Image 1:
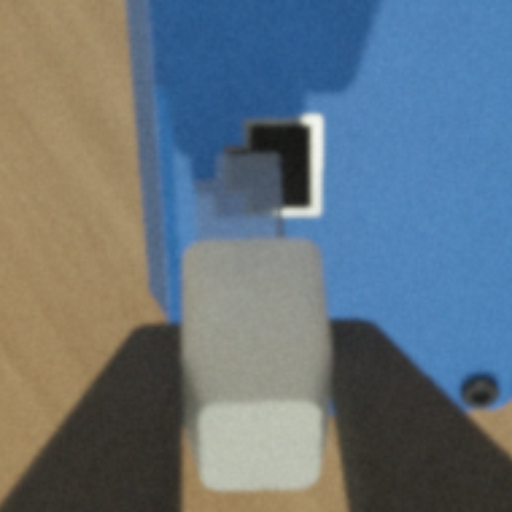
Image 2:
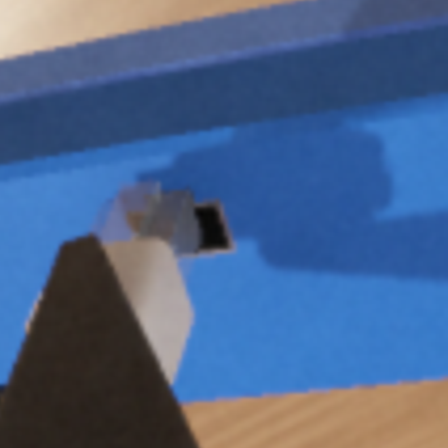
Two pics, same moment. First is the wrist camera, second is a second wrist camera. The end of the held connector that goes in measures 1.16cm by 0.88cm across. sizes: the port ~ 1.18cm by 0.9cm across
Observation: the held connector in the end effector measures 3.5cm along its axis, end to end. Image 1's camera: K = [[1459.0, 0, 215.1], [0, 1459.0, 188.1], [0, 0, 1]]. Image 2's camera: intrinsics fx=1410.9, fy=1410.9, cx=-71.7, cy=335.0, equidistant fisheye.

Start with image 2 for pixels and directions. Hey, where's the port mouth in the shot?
(180, 232)
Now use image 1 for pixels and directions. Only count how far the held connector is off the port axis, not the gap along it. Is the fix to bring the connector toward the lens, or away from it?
Toward the lens, 2.0 mm.
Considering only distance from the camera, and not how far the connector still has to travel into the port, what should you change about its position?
Move it closer to the camera
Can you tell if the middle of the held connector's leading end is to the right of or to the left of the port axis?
left
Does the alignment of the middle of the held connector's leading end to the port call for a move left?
no
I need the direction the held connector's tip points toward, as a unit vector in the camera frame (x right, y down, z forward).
[-0.02, -0.63, 0.78]
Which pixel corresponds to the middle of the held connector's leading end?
(246, 195)
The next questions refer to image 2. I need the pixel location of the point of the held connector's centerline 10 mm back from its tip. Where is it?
(135, 262)
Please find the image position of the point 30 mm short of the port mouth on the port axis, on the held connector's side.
(128, 380)
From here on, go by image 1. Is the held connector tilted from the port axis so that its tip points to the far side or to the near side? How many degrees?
0°
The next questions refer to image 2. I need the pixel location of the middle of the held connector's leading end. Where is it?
(152, 217)
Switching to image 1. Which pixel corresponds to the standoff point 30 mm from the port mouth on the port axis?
(299, 370)
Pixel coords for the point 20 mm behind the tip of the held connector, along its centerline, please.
(253, 326)
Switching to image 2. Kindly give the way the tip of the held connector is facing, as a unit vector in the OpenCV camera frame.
[0.33, -0.61, 0.72]
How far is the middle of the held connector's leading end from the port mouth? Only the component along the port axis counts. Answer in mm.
1.8 mm
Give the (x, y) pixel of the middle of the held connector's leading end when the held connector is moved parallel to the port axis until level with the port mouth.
(155, 209)
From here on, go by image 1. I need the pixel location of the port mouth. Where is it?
(282, 167)
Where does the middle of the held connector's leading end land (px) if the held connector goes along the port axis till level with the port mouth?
(245, 185)
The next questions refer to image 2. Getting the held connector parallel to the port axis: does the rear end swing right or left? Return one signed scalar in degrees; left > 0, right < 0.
0
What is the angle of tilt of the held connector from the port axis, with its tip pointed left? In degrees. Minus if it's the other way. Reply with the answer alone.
0
